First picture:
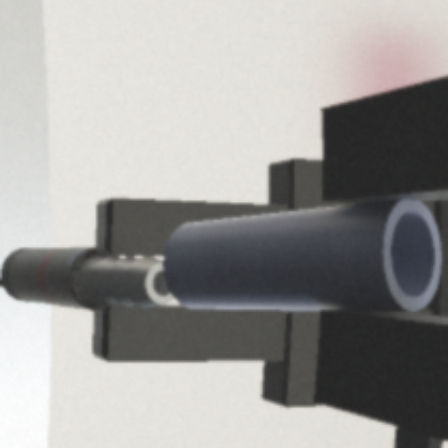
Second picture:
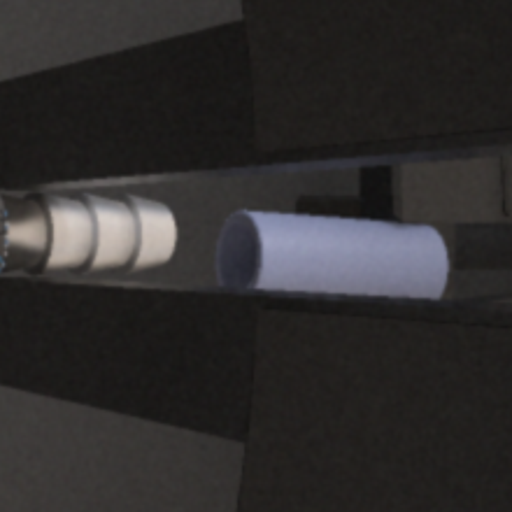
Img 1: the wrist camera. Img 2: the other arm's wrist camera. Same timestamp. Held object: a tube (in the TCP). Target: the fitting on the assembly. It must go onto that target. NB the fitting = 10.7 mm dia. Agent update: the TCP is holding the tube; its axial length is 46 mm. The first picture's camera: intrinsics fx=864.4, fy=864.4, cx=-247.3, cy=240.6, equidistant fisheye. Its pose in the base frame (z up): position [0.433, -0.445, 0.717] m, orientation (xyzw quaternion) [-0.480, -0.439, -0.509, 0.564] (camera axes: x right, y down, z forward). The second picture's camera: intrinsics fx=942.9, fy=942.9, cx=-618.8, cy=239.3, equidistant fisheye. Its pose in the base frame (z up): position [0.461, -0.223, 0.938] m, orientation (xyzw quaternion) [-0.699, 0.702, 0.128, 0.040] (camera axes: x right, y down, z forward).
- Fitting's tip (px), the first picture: x=163, y=282
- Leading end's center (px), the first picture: x=193, y=265
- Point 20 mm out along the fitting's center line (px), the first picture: x=219, y=286
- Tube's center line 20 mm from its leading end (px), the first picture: x=275, y=261
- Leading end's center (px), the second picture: x=237, y=258
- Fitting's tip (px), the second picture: x=158, y=234
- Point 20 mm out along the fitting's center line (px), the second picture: x=253, y=234
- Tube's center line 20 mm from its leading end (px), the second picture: x=324, y=262
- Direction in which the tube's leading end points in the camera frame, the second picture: [-0.96, -0.04, 0.29]
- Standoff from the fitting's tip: 24.9 mm
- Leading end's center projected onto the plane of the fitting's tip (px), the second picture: x=122, y=259
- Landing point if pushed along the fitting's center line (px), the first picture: x=125, y=264

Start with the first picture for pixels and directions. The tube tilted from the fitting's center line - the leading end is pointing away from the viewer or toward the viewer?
Toward

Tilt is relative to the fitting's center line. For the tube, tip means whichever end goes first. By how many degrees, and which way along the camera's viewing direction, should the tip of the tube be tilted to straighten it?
8° away from the camera

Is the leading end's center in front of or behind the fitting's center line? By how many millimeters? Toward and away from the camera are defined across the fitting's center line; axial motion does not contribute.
9.2 mm in front

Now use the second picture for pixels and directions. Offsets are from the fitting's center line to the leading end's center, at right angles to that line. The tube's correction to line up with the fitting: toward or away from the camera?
Toward

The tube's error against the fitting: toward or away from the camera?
Away

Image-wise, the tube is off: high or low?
Low

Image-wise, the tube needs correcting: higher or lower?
Higher
